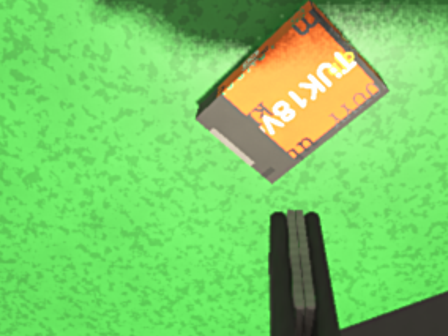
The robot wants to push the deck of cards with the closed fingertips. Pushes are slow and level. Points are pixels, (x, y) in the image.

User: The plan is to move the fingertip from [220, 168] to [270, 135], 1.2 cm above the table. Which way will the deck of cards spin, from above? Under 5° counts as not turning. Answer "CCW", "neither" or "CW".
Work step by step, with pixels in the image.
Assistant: In the image, it goes mostly right.
The center of mass is at [289, 98].
The push's line passes below the center of mass.
Pushing right, below the center of mass, turns it counterclockwise.
Answer: CCW
